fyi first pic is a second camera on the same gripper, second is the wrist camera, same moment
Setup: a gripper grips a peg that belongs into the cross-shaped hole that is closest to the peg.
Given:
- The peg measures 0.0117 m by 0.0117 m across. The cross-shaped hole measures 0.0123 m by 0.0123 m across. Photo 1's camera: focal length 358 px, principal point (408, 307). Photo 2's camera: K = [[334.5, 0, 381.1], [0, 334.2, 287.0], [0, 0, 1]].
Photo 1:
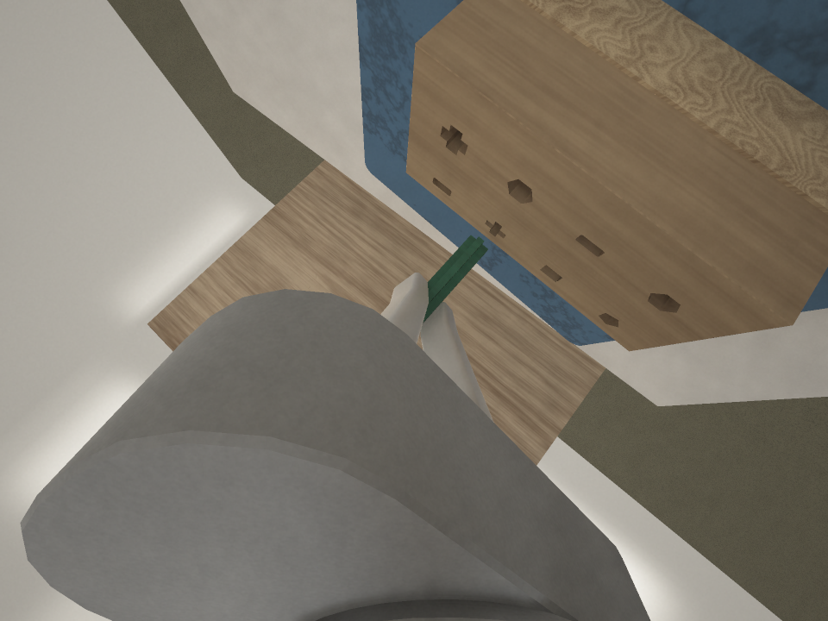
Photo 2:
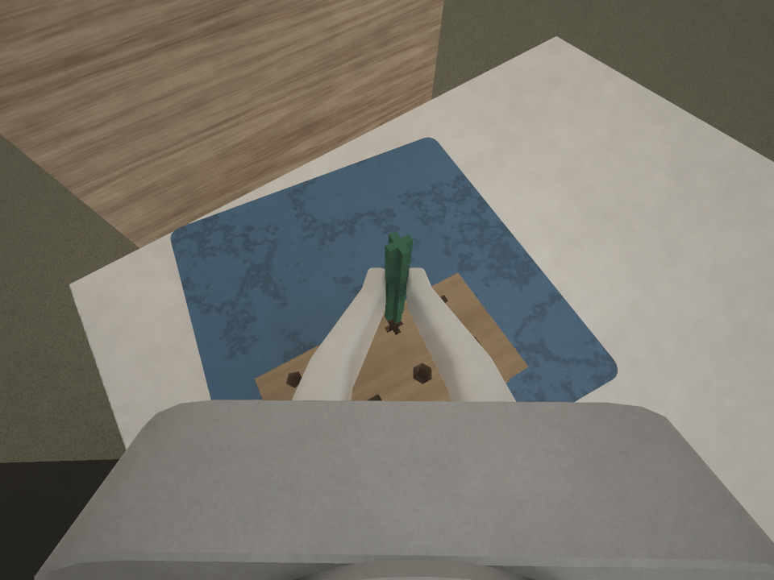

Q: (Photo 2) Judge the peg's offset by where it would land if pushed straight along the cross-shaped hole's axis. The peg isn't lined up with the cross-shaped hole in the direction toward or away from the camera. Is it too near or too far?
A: Too far

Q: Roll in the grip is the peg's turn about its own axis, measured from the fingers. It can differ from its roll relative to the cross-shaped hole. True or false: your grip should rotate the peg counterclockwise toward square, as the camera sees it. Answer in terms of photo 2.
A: False

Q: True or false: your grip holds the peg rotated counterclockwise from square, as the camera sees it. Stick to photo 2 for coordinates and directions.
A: True
